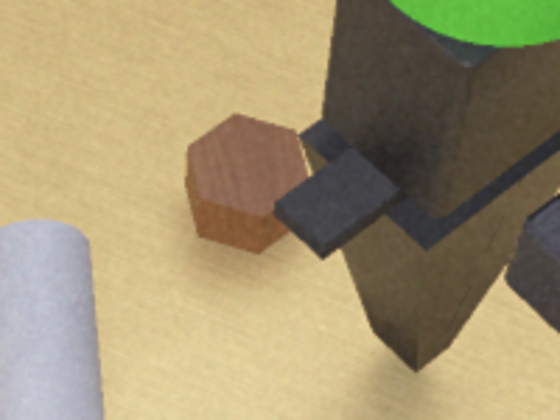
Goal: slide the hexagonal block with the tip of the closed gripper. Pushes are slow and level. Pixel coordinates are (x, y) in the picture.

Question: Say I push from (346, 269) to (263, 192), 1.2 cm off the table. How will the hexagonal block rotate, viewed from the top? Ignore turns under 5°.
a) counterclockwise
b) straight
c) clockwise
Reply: b
